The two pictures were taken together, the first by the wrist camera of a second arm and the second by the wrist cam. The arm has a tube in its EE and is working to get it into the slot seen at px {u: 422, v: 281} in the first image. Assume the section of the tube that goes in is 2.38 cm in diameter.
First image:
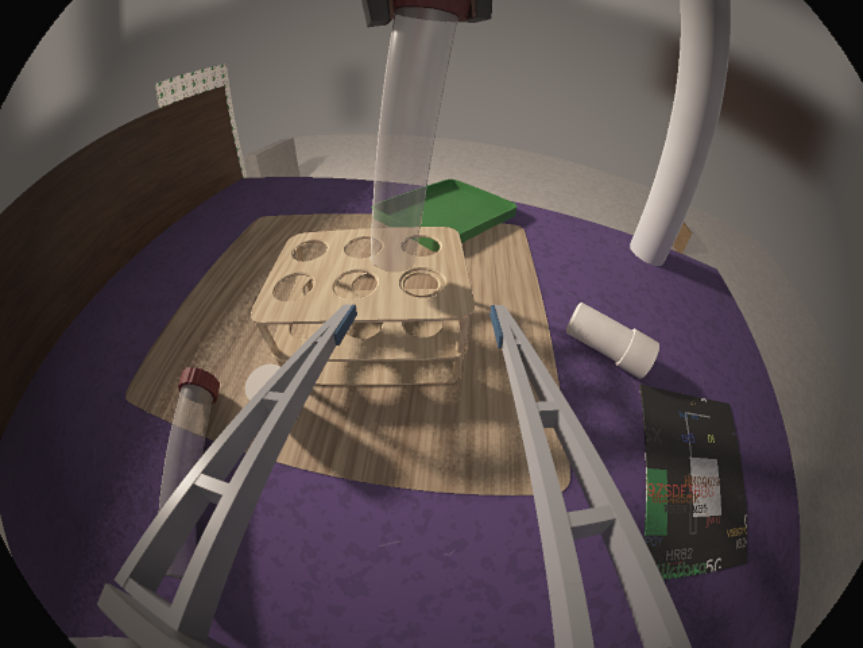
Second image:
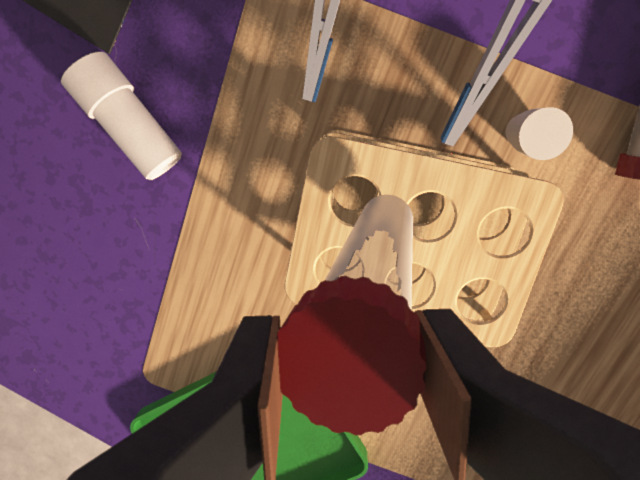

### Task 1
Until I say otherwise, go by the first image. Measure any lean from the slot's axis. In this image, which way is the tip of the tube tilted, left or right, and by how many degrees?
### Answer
Left, 7 degrees

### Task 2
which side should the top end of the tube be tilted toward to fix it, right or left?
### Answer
left

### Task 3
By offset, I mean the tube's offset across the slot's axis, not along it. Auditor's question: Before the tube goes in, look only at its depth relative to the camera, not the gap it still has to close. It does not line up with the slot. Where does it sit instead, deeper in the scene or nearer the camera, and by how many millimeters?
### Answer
Deeper in the scene, 3.3 mm

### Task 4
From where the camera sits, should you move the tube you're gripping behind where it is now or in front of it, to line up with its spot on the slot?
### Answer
In front

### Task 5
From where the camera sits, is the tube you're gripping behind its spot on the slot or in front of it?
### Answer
Behind

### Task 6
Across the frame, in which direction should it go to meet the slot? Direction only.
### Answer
right
